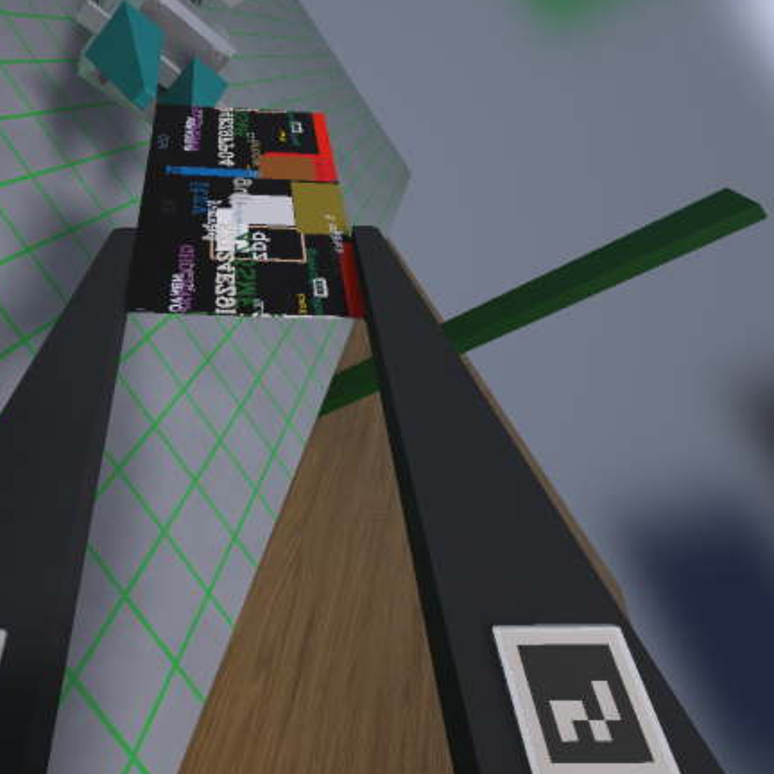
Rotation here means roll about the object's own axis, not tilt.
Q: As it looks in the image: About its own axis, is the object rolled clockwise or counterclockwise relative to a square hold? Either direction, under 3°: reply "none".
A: clockwise
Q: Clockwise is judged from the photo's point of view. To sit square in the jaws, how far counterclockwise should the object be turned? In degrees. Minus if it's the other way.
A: 5
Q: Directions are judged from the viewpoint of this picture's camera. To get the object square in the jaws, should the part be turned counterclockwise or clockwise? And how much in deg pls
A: counterclockwise, 5°
